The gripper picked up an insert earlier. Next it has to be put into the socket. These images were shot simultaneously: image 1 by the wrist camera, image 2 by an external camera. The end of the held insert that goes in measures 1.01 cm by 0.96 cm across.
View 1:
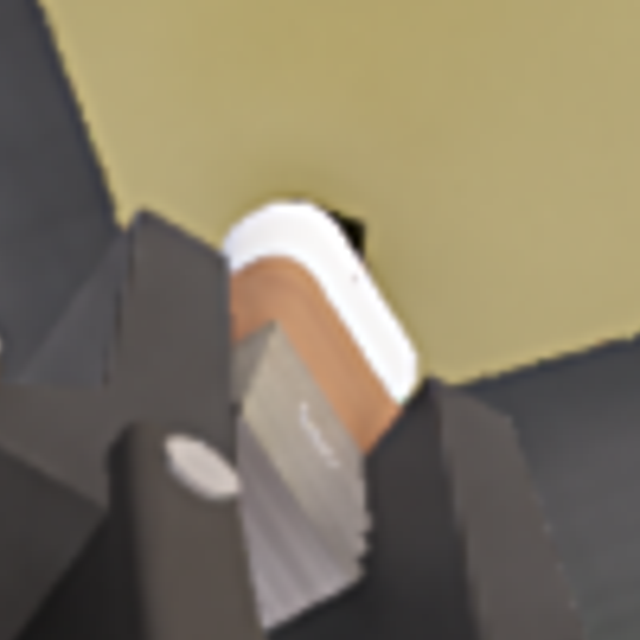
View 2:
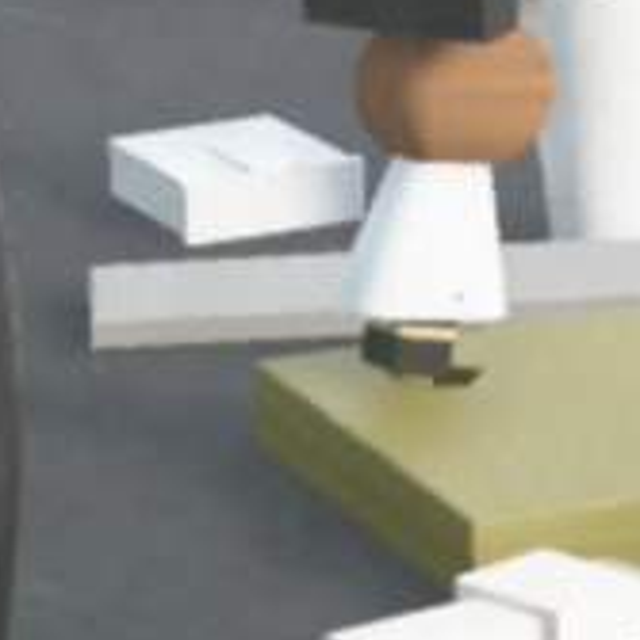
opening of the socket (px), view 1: [312, 256]
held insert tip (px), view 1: [323, 296]
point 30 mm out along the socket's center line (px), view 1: [305, 416]
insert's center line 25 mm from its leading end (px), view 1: [297, 375]
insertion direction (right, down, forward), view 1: [0.04, -0.21, 0.98]
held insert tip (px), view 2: [407, 367]
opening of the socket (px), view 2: [436, 375]
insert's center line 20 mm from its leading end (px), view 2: [436, 189]
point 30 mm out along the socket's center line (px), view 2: [429, 111]
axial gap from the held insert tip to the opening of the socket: 0.0014 m
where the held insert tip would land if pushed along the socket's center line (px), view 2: [408, 379]
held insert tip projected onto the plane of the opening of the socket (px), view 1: [323, 289]
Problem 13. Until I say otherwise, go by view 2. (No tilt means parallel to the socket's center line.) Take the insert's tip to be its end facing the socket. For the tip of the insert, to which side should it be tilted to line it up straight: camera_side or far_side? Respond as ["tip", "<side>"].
["tip", "far_side"]
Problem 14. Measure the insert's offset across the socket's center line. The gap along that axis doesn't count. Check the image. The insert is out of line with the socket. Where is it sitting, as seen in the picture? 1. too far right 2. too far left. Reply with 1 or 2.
2
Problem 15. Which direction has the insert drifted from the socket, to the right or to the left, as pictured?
It has drifted to the left.
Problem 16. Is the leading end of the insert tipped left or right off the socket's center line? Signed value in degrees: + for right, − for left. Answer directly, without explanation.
-10.2
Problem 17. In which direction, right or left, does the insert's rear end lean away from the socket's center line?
right
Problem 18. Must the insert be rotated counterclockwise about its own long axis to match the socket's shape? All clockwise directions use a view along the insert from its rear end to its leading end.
no
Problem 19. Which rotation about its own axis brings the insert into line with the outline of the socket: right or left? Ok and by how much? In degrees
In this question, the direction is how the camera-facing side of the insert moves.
15.0 degrees left
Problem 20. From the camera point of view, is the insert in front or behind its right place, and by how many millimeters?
In front, 1.2 mm
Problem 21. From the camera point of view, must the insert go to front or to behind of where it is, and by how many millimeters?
To behind, 1.2 mm
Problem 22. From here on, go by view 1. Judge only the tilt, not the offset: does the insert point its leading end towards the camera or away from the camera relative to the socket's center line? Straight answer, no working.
away
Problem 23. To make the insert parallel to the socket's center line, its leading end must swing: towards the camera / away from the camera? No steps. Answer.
towards
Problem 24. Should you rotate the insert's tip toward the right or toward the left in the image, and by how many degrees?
Toward the left, 4.3°
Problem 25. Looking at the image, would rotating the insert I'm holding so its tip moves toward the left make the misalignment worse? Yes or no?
No
